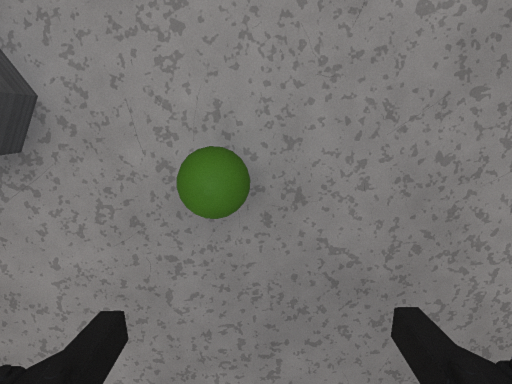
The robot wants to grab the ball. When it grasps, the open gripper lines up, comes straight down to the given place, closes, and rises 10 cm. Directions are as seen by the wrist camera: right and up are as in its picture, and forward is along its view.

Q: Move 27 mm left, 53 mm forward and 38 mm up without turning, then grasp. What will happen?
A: It slips out as the fingers close.

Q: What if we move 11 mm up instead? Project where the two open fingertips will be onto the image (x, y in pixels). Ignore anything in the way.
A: (126, 296) and (392, 293)

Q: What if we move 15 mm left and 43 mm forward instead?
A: (136, 287) and (326, 284)
